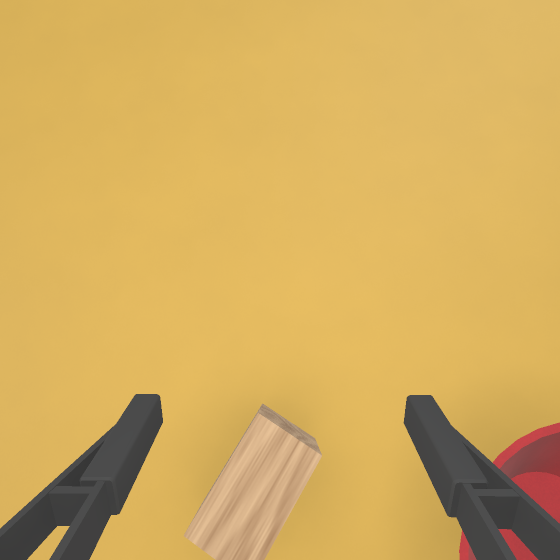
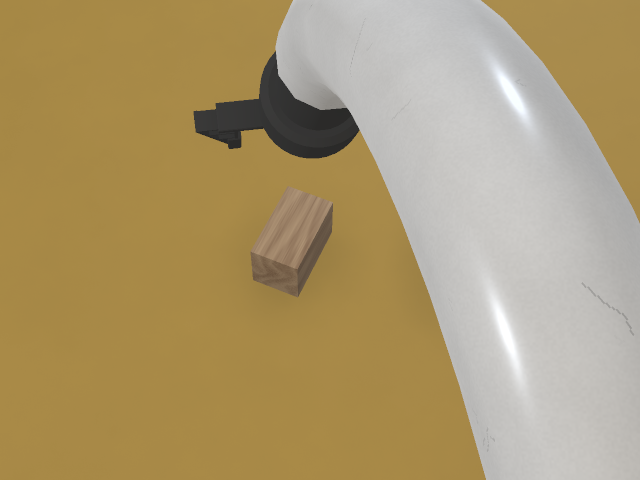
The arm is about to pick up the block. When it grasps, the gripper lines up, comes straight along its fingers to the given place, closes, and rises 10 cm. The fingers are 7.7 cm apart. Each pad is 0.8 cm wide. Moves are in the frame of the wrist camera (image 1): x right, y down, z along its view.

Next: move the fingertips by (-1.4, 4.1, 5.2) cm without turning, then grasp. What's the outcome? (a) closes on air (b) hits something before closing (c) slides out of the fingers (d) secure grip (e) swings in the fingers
d

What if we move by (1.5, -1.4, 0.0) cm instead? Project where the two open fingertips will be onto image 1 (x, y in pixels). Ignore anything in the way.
(210, 364) and (453, 364)

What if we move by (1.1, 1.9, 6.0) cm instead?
(226, 403) and (385, 404)

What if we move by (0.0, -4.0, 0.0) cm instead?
(162, 284) and (404, 284)

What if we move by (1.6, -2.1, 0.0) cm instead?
(212, 342) and (455, 343)

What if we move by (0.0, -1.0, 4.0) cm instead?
(192, 351) and (372, 351)

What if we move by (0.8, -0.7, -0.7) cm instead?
(182, 391) and (439, 392)

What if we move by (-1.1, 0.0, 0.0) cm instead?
(127, 408) and (369, 409)

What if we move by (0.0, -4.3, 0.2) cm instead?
(164, 272) and (402, 272)
